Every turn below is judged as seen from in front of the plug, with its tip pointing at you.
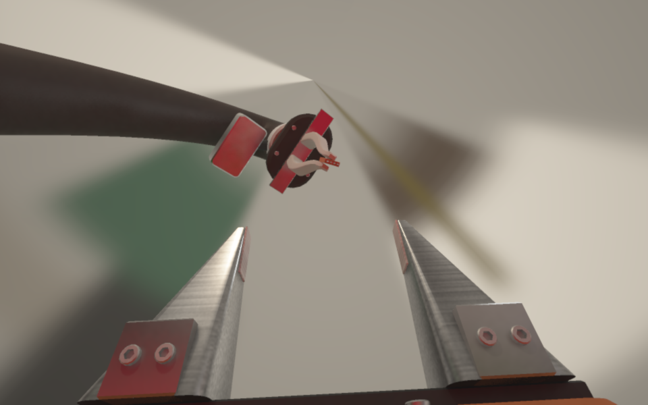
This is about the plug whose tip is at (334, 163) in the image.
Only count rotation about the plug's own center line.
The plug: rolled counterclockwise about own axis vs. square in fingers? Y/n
yes
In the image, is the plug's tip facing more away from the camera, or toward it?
toward
